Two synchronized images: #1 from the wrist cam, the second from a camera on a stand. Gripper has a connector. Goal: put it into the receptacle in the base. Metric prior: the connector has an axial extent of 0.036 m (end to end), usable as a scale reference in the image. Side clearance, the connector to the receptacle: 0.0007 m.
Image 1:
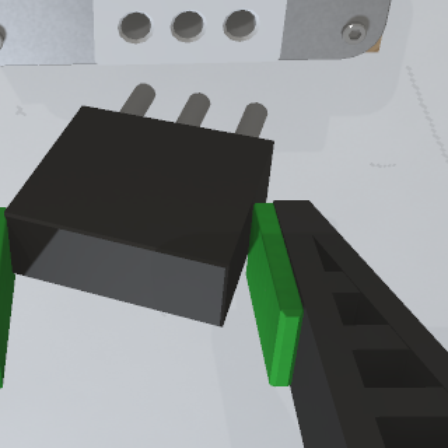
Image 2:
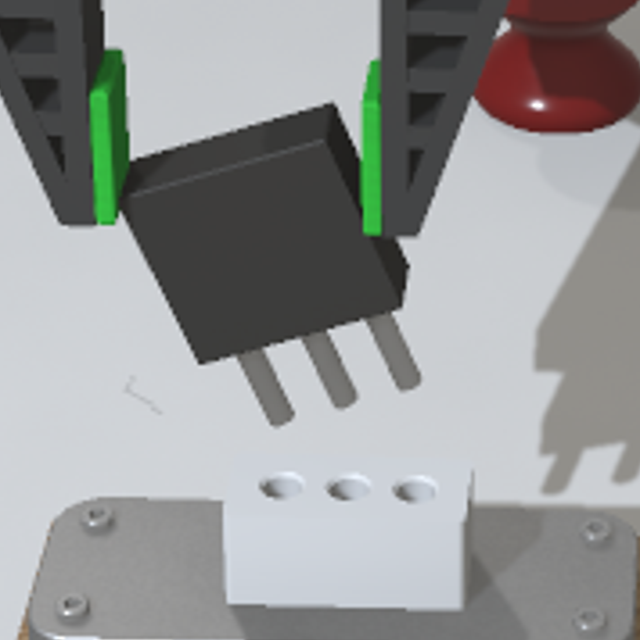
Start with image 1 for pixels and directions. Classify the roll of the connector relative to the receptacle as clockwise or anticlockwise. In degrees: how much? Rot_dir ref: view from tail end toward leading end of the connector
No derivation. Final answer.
0°
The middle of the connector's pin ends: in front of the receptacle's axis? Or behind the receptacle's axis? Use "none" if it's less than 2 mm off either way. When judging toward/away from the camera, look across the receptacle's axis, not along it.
Behind
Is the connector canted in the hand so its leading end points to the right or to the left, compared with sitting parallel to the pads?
Right
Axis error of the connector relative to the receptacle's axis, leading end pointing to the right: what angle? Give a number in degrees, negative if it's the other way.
20
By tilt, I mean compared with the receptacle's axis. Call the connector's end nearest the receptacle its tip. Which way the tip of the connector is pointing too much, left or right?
It points too much to the right.
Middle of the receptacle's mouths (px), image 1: (188, 26)
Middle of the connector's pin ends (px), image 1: (199, 102)
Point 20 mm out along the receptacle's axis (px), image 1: (202, 95)
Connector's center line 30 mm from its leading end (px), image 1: (129, 234)
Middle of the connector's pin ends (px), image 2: (346, 400)
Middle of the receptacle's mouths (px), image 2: (349, 486)
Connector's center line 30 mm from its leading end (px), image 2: (247, 195)
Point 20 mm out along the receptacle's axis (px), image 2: (346, 351)
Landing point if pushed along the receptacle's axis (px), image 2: (348, 506)
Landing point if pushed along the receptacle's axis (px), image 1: (189, 48)
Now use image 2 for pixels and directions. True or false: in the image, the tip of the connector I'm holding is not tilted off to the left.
True
